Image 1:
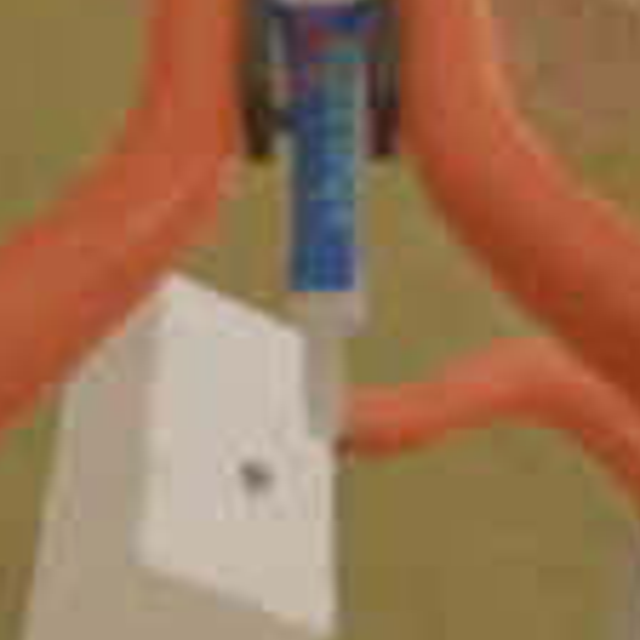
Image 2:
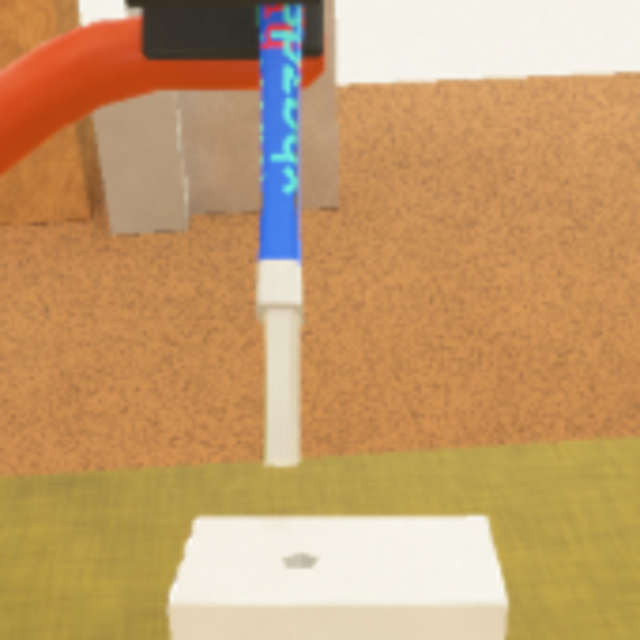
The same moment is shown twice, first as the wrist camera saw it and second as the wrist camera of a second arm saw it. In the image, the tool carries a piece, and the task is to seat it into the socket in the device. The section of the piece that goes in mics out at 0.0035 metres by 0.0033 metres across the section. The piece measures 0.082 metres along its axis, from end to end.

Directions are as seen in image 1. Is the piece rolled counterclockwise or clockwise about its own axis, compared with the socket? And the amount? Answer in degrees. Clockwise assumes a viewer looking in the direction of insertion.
Hard to tell from this view: somewhere between 30° clockwise and 4° counterclockwise. A closer look or another angle would help.

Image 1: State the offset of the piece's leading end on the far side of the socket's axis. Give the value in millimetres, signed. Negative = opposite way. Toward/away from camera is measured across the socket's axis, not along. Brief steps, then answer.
Image 1: tip at [326, 428], socket at [256, 479]
Image 2: tip at [280, 462], socket at [299, 561]
Let g be the gap along the axis, d the offset away from image 1's camera, and s the offset downward in image 1
s ≈ 1.1 mm
In image 1 it looks 7.1 mm out along the axis: 0.74 g + 0.68 d = 7.1
In image 2 it looks 9.4 mm out along the axis: 0.9 g - 0.28 d - 0.35 s = 9.4
Solving: g = 10.5 mm, d = -1.0 mm
Final answer: -1.0

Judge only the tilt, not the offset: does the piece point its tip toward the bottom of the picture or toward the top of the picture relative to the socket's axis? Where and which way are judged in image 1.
down

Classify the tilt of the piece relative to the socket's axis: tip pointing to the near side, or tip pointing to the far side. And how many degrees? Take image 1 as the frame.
21° to the far side
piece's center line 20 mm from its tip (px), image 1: [323, 260]
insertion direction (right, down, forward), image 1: [-0.56, 0.69, 0.47]
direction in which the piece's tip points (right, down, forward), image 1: [0.02, 0.83, 0.56]
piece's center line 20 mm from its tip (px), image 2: [280, 256]
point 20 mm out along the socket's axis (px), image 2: [291, 362]
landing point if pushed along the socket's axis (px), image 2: [285, 562]
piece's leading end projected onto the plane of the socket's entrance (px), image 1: [259, 494]

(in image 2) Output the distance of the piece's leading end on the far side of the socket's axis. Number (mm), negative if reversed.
-0.2

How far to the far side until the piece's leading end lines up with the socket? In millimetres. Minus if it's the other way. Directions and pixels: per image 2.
+0.2

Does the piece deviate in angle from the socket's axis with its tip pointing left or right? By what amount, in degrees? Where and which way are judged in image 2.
3° left

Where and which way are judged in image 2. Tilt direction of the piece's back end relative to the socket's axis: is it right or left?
right

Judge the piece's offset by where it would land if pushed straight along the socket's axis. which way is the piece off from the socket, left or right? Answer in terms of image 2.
left

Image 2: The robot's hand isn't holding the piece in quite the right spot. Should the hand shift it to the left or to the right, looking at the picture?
It should shift it to the right.
